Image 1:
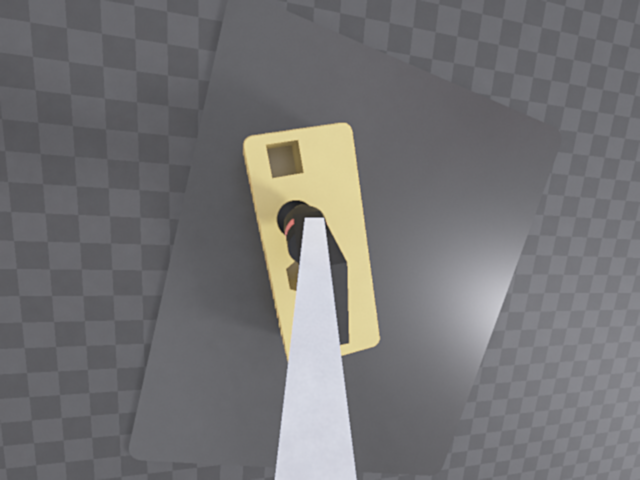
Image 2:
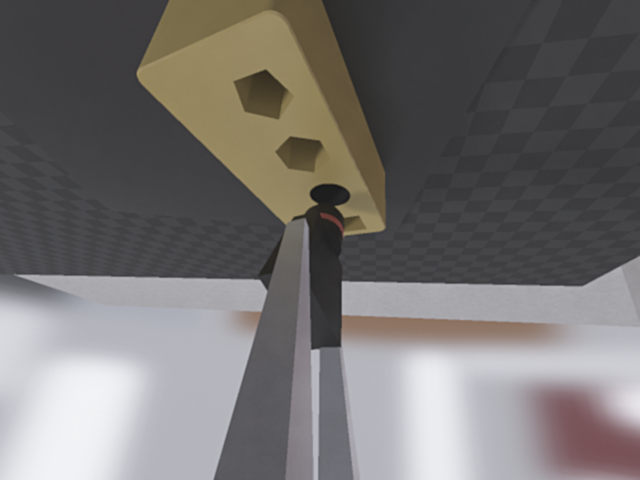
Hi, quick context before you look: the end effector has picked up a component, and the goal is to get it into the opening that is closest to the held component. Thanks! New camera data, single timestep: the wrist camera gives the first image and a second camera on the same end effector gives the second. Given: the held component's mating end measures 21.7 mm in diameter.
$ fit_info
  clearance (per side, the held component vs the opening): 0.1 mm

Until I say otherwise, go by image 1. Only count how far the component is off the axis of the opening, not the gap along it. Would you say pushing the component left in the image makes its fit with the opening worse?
No
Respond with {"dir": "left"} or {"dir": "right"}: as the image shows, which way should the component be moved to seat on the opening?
{"dir": "left"}
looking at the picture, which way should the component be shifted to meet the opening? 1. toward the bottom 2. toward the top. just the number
1
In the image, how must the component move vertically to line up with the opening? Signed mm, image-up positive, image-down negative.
-3.2 mm
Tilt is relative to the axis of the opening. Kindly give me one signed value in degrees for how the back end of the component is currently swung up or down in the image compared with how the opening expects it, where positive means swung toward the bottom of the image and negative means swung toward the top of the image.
+26°
